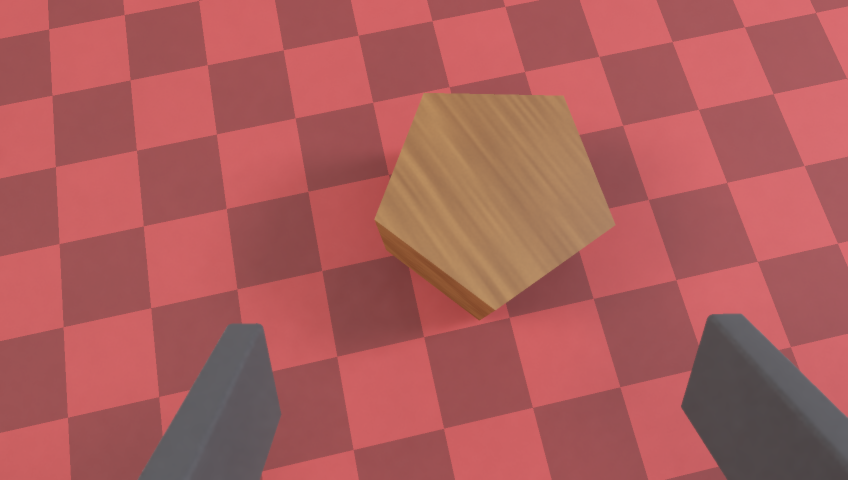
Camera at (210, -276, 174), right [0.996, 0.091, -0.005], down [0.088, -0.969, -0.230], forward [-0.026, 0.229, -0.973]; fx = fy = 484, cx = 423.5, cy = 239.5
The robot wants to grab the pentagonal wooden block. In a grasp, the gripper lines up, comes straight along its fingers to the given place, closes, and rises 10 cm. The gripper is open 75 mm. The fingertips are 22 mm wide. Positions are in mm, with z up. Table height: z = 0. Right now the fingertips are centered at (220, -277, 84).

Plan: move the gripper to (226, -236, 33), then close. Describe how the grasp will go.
It's held firmly, and lifts cleanly.
